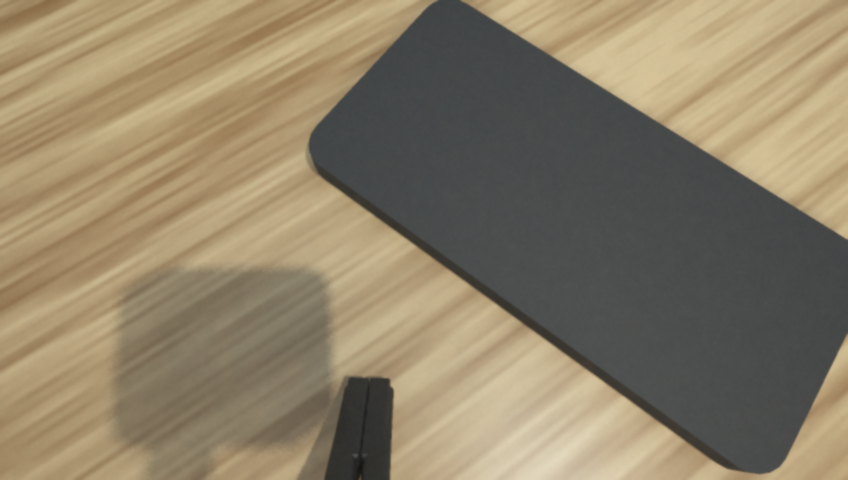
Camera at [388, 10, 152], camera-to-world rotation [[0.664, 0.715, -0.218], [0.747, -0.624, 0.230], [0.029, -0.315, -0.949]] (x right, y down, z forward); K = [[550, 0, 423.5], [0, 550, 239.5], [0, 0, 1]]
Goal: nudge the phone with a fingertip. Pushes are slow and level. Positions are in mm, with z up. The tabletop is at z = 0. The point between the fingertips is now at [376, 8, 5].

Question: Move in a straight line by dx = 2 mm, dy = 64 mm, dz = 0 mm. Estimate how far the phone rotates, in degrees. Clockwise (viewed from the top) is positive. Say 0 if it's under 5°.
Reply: 0
